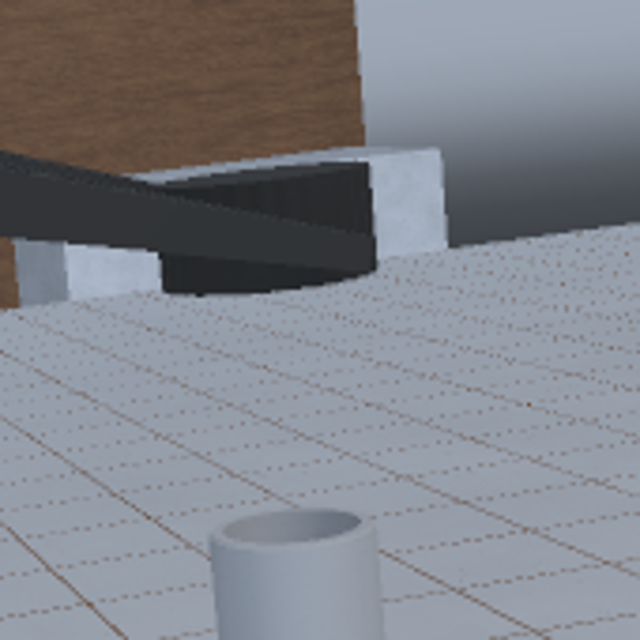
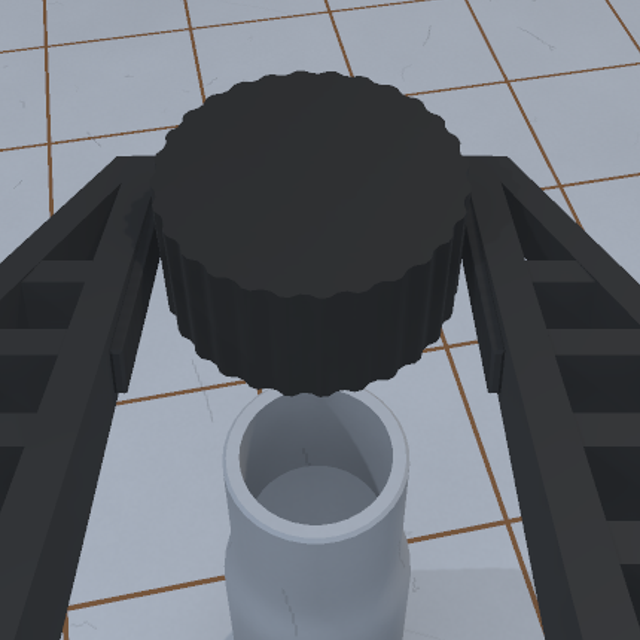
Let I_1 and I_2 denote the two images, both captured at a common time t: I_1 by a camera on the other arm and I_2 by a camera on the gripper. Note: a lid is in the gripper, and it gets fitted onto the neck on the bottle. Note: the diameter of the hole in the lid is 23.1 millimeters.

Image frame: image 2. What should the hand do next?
It's lined up and straight, so guide it straight on.

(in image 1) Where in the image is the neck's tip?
(291, 526)

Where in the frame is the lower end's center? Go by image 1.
(269, 279)

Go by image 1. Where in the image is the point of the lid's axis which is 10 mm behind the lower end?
(262, 200)

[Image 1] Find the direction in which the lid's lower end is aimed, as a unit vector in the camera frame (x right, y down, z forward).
[0.12, 0.98, 0.18]

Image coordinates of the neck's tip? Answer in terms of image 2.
(316, 453)

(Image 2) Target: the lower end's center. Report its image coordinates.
(312, 273)

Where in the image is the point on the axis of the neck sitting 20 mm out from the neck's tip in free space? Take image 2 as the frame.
(314, 349)

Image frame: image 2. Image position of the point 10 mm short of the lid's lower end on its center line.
(311, 199)

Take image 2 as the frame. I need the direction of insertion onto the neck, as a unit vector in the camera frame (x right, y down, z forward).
[0.00, 0.71, 0.71]

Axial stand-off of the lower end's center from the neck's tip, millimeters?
31.9 mm

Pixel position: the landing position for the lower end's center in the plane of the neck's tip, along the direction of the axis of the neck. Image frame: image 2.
(314, 454)

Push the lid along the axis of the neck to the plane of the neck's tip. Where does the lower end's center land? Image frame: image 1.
(290, 525)
